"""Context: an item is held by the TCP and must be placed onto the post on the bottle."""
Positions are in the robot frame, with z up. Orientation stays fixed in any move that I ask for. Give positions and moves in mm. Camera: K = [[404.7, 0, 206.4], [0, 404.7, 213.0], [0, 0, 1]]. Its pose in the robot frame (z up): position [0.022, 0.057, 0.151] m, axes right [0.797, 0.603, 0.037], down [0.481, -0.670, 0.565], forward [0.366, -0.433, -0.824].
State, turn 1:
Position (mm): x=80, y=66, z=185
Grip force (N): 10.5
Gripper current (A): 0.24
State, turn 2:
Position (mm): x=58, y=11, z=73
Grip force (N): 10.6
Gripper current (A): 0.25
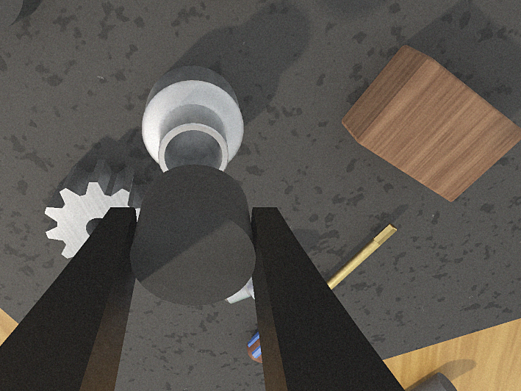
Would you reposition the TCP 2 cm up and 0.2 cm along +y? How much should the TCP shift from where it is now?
x=0, y=2, z=20
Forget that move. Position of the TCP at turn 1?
x=80, y=66, z=185
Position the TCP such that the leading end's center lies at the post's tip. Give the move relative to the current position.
x=-1, y=1, z=-27
